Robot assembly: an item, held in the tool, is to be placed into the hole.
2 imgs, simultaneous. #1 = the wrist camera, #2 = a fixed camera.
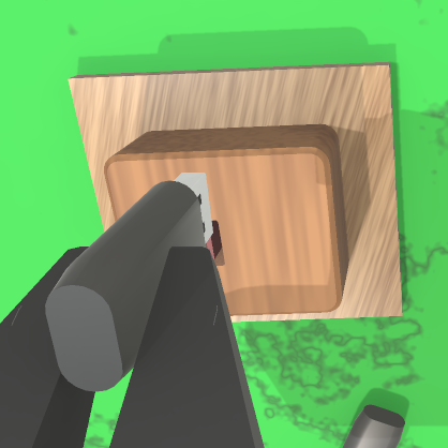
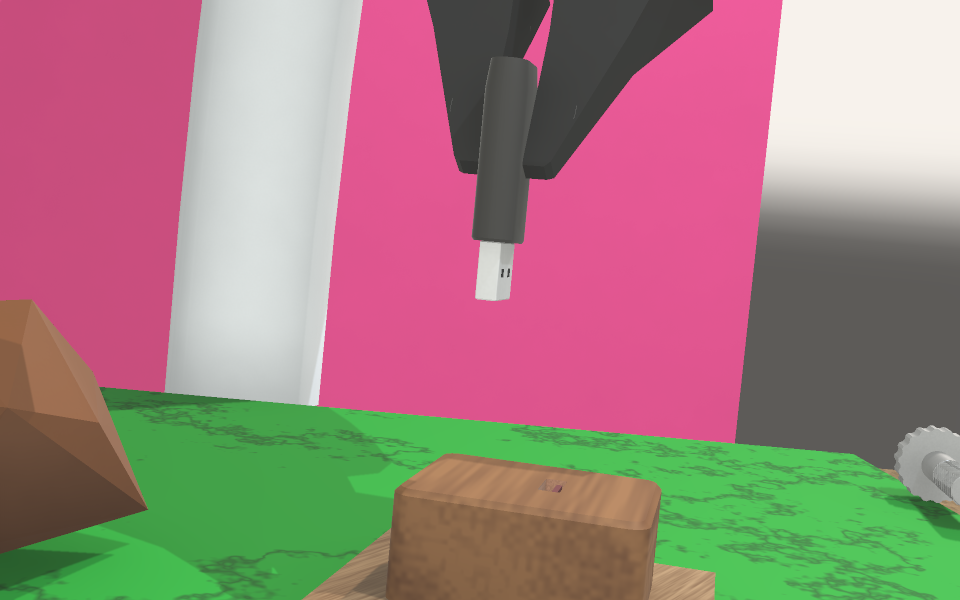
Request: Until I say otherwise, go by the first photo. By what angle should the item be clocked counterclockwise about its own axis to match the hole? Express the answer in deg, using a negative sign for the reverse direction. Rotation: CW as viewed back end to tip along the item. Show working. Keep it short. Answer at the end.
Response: Across its tip, its midline runs from (185, 203) to (209, 203)
Matched to the hole, that would run from (185, 203) to (209, 202)
So it's rolled about 2° clockwise
Answer: 2
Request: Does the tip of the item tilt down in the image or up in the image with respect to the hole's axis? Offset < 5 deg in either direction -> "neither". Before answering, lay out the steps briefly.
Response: Tip at (197, 203)
30 mm back along its center line: (140, 273)
If it were straight, that would be at (140, 273)
The difference has a component of 0.0 px down in the image
At about 6.3 px/mm, that's 0.0 / 6.3 = 0.0 mm
Its back end leans asin(0.0 / 30) = 0° that way
Answer: neither
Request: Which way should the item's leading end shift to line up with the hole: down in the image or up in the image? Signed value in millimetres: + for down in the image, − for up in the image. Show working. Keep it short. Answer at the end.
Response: Tip at (197, 203), hole at (211, 243)
Gap along the axis ≈ 43.1 mm
Pushed straight in, it lands at (247, 142)
Its miss has a component of 101.2 px up in the image
Scale that way ≈ 3.83 px/mm
Offset = 101.2 / 3.83 = 26.4 mm
Answer: 26.4
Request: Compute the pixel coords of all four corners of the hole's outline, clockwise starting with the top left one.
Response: (197, 221), (217, 220), (225, 265), (205, 266)
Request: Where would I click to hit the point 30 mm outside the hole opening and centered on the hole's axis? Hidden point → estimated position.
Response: (175, 297)
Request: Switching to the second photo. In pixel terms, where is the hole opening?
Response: (552, 485)
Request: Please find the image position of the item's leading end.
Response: (492, 299)
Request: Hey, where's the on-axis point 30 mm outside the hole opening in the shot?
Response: (565, 357)
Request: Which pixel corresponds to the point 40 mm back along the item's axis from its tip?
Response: (510, 106)
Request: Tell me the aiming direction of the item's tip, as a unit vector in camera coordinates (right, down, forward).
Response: [-0.09, 0.99, 0.06]
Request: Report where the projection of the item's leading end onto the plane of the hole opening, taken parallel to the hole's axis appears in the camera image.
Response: (473, 502)
